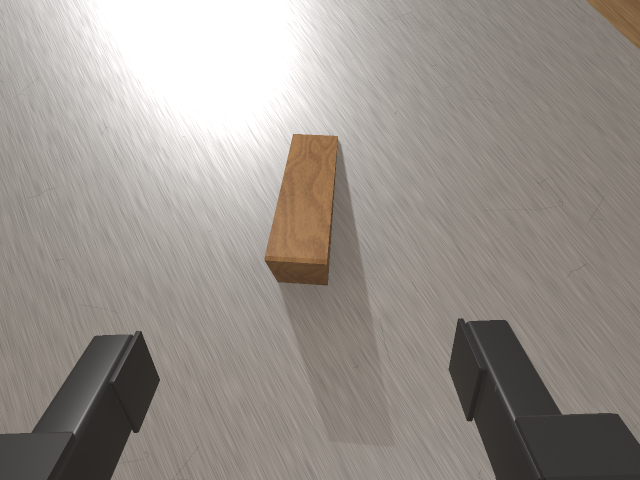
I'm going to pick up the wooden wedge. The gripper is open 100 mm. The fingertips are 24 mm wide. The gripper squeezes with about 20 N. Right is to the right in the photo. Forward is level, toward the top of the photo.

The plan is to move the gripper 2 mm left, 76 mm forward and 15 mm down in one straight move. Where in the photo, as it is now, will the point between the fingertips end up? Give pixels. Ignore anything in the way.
[300, 168]

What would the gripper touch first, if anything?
Nothing
